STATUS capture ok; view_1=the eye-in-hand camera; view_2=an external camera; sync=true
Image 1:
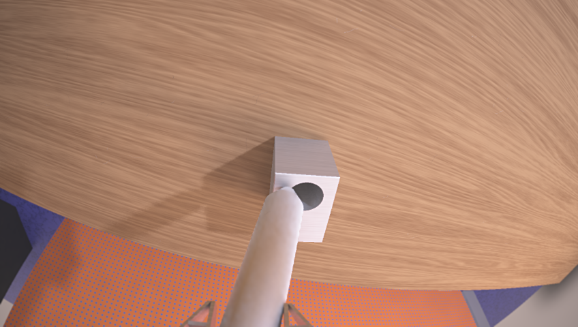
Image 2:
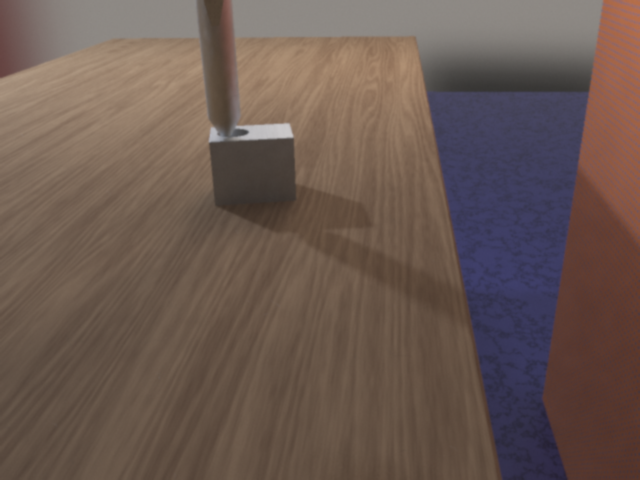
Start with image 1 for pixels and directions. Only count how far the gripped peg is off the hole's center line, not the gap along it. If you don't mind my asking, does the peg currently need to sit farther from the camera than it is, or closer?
farther

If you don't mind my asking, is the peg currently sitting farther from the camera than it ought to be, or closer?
closer

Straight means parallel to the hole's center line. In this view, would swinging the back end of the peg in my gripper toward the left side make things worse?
Yes

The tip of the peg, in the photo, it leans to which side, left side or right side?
right

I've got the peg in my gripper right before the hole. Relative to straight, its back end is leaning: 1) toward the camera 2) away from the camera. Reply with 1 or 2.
1

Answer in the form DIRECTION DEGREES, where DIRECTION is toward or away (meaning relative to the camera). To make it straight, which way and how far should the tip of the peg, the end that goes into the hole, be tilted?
toward 2.5
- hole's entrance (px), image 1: [305, 197]
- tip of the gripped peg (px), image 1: [287, 192]
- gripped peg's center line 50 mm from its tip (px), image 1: [270, 254]
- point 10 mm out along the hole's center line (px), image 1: [306, 207]
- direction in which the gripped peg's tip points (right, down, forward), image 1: [0.16, -0.51, 0.84]
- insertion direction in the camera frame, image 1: [-0.04, -0.54, 0.84]
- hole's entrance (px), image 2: [233, 132]
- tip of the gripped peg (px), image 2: [226, 133]
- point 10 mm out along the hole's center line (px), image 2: [232, 119]
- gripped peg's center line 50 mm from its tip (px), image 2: [219, 67]
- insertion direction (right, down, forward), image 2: [0.02, 0.91, 0.42]
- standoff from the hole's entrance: 3 mm
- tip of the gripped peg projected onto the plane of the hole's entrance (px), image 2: [226, 137]
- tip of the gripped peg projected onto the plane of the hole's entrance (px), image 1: [287, 189]

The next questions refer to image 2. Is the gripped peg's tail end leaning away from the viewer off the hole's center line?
no
